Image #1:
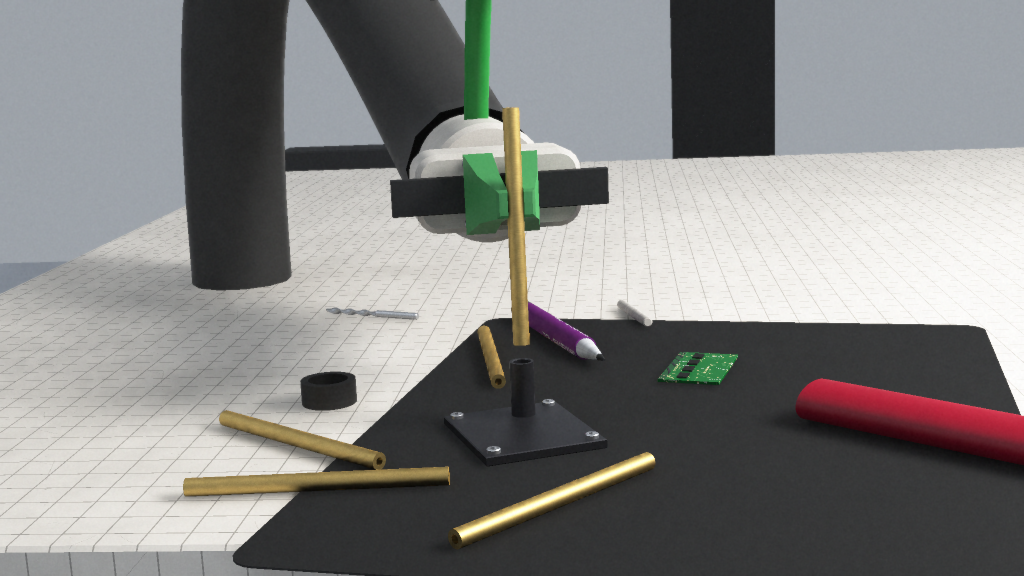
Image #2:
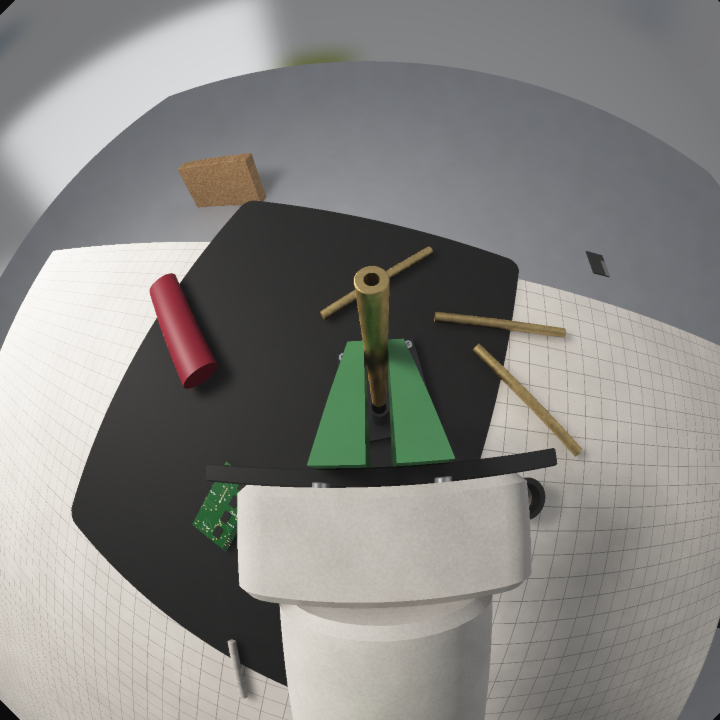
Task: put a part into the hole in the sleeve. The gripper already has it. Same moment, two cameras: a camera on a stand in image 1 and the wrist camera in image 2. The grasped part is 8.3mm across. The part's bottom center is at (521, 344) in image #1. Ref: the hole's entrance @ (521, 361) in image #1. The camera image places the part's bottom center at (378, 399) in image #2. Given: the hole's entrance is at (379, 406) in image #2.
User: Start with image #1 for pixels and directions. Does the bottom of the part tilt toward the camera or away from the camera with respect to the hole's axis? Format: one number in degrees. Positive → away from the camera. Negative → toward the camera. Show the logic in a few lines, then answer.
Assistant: If it were straight, the part would be seen about 76° from end-on
It's seen about 79° from end-on
Its back end leans 79 - 76 = 3° away from the camera, so its bottom points toward the camera
Final answer: -3
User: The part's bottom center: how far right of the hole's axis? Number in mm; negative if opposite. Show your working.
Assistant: Bottom at (521, 344), hole at (521, 361)
Gap along the axis ≈ 9.3 mm
Pushed straight in, it lands at (522, 361)
Its miss has a component of 0.8 px right
Scale that way ≈ 1.99 px/mm
Offset = 0.8 / 1.99 = 0.4 mm
Final answer: 0.4
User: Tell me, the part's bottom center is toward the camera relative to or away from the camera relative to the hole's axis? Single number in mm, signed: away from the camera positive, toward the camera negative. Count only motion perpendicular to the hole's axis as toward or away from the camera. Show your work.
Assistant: Image #1: bottom at (521, 344), hole at (521, 361)
Image #2: bottom at (378, 399), hole at (379, 406)
Let g be the gap along the axis, d the offset away from image #1's camera, and s the offset to the right in image #1
s ≈ 0.4 mm
In image #1 it looks 8.6 mm out along the axis: 0.97 g + 0.26 d = 8.6
In image #2 it looks 4.0 mm out along the axis: 0.26 g - 0.95 d + 0.15 s = 4.0
Solving: g = 9.3 mm, d = -1.6 mm
Final answer: -1.6
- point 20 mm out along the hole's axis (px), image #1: (519, 322)
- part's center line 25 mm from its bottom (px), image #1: (519, 294)
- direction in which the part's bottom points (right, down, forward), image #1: [0.05, 0.99, 0.16]
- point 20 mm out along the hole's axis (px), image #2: (379, 397)
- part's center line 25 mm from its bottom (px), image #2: (378, 388)
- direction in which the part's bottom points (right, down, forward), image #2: [0.05, 0.36, 0.93]
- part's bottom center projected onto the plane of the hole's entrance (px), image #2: (379, 404)
